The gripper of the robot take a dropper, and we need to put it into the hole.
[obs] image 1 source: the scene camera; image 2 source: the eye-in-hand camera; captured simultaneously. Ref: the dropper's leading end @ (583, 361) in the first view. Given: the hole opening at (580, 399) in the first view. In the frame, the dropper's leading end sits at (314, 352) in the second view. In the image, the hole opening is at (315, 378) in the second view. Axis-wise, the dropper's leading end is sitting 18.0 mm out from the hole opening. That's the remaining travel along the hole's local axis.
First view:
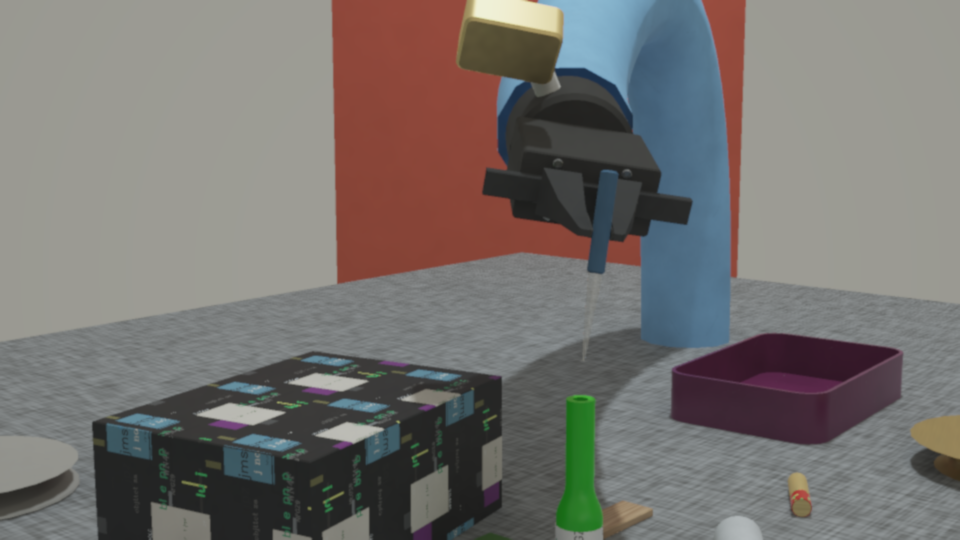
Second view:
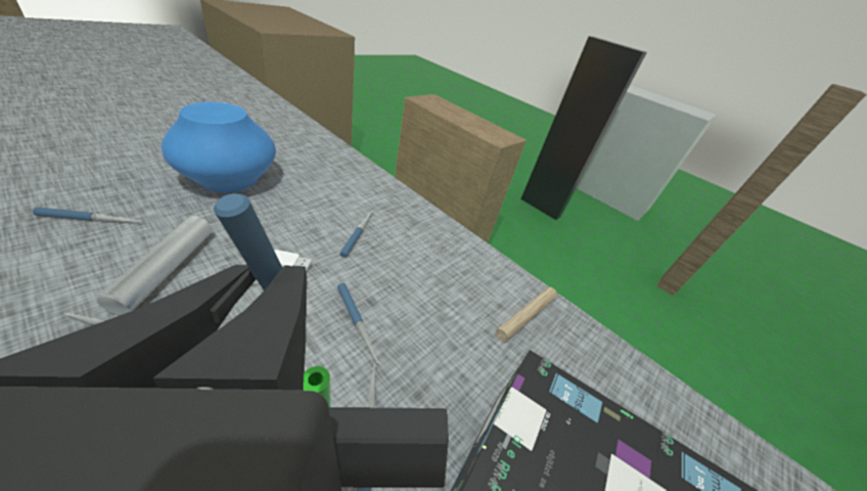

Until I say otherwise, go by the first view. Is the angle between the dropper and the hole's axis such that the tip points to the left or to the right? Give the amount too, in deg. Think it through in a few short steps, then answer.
Tip at (583, 361)
50 mm back along its center line: (598, 249)
If it were straight, that would be at (584, 249)
The difference has a component of 14.4 px to the right
At about 2.27 px/mm, that's 14.4 / 2.27 = 6.3 mm
Its top leans asin(6.3 / 50) = 7° that way, so its tip points to the left
So: 7 degrees left

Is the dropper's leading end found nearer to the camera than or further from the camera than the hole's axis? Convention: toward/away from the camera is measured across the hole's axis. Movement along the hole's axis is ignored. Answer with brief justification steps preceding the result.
The first view: tip at (583, 361), hole at (580, 399)
The second view: tip at (314, 352), hole at (315, 378)
Let g be the gap along the axis, d the offset away from the first view's camera, and s the offset to the right in the first view
s ≈ 0.9 mm
In the first view it looks 16.8 mm out along the axis: 0.97 g + 0.26 d = 16.8
In the second view it looks 10.7 mm out along the axis: 0.48 g - 0.78 d + 0.4 s = 10.7
Solving: g = 17.9 mm, d = -2.2 mm
So: nearer

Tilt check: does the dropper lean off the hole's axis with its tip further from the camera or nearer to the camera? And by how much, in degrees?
10 degrees nearer
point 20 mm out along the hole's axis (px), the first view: (581, 355)
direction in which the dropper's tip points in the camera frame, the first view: [-0.14, 0.99, -0.01]
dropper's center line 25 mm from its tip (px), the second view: (298, 324)
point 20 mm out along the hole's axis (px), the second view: (313, 354)
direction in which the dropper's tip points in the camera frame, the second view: [-0.03, 0.66, 0.75]
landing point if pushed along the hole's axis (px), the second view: (315, 374)
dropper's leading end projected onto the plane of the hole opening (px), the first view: (582, 400)

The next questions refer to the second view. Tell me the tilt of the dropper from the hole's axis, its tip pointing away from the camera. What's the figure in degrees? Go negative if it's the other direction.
6

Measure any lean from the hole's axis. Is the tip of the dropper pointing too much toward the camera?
No
